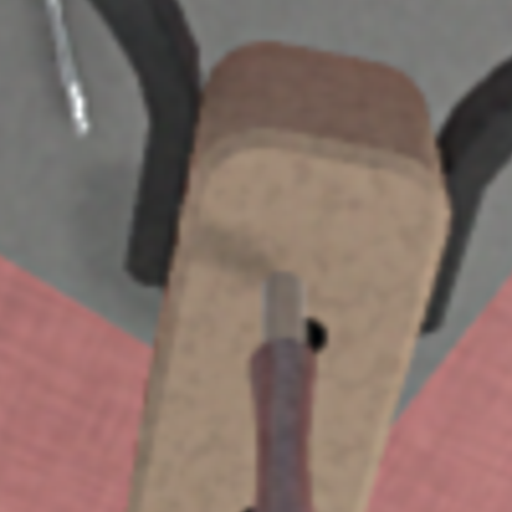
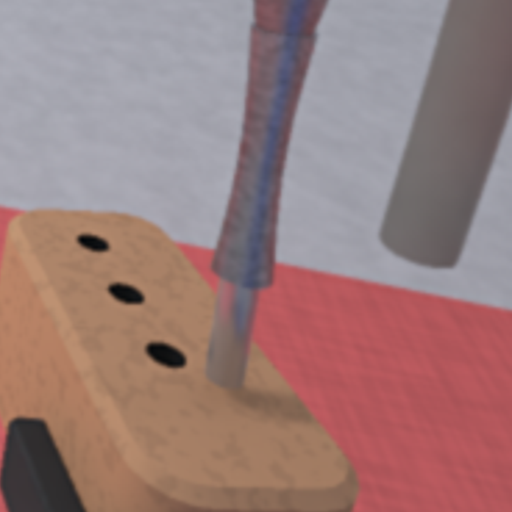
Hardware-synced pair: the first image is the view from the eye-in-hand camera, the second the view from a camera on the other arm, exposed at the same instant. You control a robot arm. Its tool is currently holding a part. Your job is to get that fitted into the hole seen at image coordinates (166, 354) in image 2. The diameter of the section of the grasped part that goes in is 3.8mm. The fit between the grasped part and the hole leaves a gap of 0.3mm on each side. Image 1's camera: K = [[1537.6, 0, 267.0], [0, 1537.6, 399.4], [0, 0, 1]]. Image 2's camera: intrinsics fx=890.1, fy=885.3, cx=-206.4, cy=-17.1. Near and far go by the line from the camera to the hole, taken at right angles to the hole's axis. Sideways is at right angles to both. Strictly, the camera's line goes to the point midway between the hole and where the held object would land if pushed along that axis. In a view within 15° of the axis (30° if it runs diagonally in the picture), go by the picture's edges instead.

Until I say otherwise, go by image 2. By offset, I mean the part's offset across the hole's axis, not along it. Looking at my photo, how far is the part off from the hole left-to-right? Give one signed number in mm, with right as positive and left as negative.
+6 mm

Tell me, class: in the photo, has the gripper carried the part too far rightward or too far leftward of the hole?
It has carried it too far rightward.

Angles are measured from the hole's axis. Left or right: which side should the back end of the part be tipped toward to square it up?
Right

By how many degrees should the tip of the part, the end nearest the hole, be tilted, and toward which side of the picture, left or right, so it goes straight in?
4.2° to the left

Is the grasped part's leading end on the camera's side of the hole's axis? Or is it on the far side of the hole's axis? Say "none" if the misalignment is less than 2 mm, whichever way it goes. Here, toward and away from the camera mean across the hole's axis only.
camera's side

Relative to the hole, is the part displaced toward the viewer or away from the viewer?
Toward the viewer

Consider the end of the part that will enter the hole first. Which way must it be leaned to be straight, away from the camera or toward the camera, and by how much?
Away from the camera, 3.5°
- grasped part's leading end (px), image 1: (282,287)
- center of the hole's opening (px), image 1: (305,337)
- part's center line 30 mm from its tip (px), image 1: (283,508)
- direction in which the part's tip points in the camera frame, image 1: [0.00, -0.60, 0.80]
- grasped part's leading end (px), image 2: (223,378)
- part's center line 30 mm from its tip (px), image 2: (270,108)
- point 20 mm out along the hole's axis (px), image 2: (205,197)
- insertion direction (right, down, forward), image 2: [-0.08, 0.95, 0.29]
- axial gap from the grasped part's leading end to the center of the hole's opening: 2 mm
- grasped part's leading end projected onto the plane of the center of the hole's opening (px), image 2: (219,392)
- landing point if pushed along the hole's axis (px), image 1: (282,278)
